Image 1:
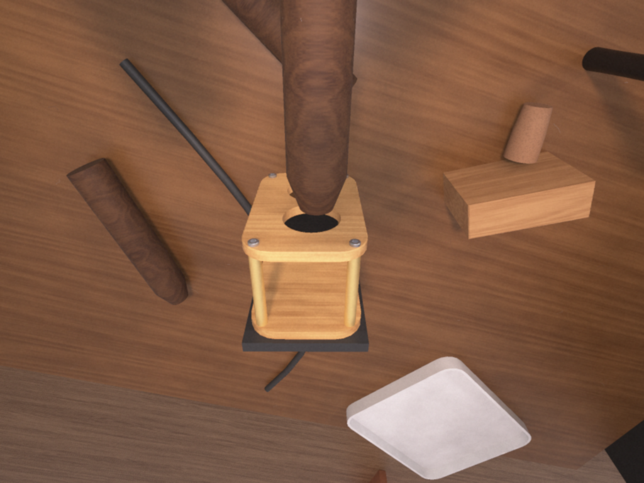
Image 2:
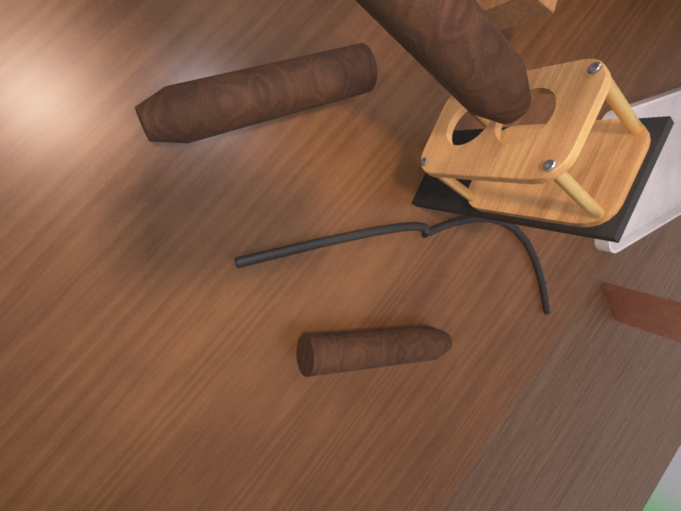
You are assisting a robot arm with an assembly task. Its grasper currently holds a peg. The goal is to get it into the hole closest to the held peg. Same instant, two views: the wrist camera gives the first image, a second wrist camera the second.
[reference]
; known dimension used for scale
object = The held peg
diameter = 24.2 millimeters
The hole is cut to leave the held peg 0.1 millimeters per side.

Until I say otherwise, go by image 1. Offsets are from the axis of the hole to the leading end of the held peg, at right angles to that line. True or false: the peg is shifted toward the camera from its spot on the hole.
False
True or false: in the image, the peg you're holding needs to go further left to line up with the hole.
True
